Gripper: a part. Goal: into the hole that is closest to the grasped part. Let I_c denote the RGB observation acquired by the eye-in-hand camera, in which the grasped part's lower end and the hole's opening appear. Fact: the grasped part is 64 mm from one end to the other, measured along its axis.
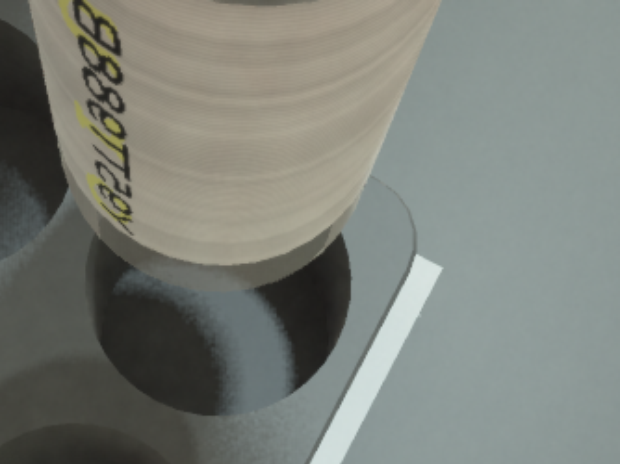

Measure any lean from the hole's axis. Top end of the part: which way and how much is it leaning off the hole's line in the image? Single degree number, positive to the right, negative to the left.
2°

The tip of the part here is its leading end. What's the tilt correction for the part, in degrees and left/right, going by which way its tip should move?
2° right

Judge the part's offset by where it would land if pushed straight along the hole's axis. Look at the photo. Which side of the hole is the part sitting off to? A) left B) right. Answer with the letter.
A

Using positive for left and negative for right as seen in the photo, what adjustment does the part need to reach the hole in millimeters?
-1.3 mm

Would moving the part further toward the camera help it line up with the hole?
Yes
